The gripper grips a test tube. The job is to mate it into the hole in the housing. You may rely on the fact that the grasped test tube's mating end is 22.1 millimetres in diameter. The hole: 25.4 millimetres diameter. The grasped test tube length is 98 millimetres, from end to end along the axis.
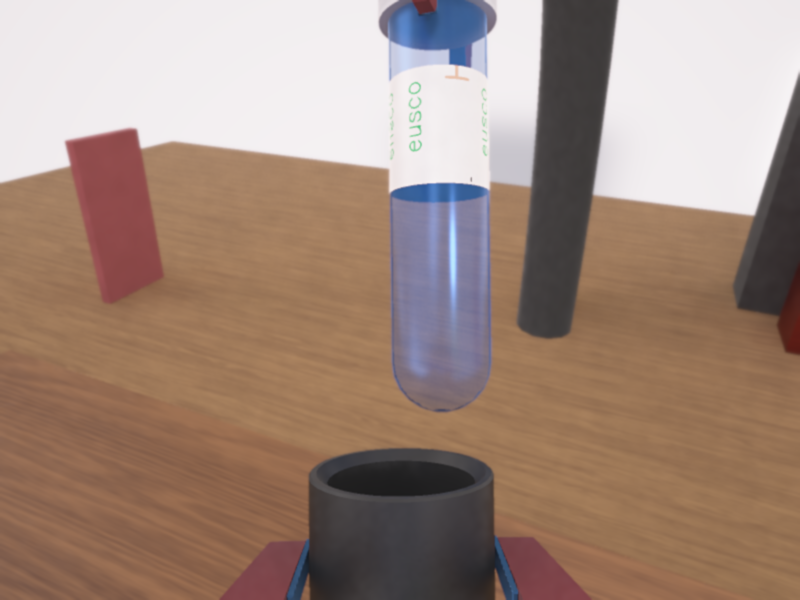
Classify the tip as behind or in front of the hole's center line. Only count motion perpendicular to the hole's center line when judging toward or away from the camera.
Behind
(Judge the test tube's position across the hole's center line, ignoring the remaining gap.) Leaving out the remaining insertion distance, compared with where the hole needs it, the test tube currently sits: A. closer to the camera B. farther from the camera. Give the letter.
B
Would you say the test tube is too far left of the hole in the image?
No
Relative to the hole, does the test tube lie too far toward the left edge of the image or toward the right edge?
It lies too far toward the right edge.
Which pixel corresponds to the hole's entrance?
(401, 469)
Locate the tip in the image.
(441, 410)
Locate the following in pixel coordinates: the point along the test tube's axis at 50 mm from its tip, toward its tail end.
(439, 186)
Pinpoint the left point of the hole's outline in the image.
(328, 469)
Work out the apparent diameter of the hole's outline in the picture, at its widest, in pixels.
147 px
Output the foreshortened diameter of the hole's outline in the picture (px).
41 px
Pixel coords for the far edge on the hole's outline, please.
(403, 451)
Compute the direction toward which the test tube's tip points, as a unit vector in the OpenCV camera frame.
[0.01, 1.00, -0.02]
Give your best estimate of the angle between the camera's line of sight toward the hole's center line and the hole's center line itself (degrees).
74°
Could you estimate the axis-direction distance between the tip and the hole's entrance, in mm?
4.9 mm
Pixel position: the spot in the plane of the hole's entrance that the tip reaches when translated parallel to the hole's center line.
(442, 433)
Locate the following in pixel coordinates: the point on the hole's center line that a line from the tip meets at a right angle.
(400, 440)
